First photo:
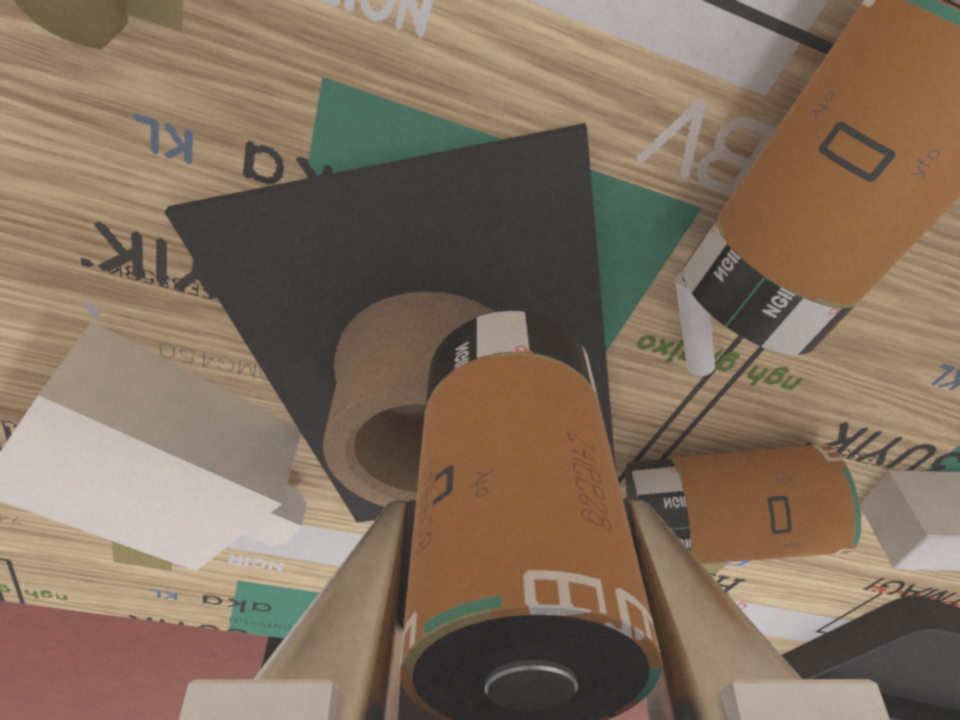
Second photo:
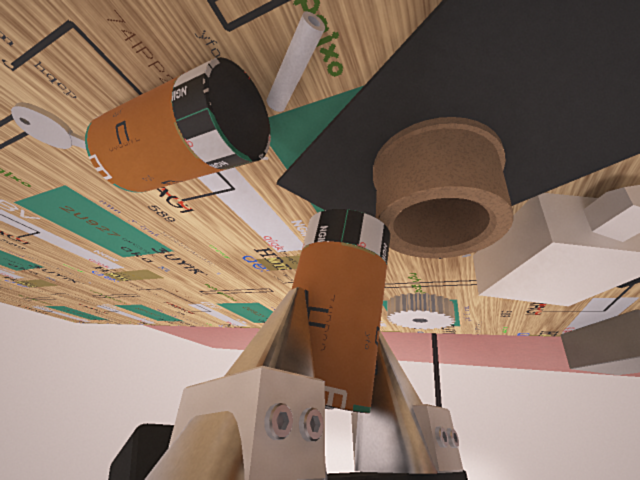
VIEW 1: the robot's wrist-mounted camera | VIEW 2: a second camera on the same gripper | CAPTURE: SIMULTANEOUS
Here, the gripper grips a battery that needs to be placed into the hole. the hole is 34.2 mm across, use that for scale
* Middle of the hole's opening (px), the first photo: (424, 458)
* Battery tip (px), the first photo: (509, 378)
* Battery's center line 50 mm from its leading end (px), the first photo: (524, 600)
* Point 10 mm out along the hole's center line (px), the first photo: (422, 493)
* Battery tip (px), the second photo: (348, 231)
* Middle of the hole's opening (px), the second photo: (439, 229)
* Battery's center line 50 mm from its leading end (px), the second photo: (323, 363)
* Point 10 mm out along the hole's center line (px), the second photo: (441, 252)
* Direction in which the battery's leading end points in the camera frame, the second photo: [0.21, -0.88, 0.43]
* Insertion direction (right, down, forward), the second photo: [0.13, -0.86, 0.50]
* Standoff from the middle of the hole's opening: 1.7 mm
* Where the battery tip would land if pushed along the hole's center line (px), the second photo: (349, 227)
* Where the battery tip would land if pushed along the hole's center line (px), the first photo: (508, 372)
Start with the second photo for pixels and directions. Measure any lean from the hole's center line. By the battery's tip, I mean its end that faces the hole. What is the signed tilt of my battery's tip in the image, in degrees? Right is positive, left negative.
5°
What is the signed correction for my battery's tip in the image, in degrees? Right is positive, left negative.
-5°
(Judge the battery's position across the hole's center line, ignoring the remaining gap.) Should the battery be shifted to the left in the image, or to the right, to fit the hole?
It should be shifted to the right.
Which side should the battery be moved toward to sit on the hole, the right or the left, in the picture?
right
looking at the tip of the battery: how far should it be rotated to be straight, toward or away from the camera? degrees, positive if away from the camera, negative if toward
+3°
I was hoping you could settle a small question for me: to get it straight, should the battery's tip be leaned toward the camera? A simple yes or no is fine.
No
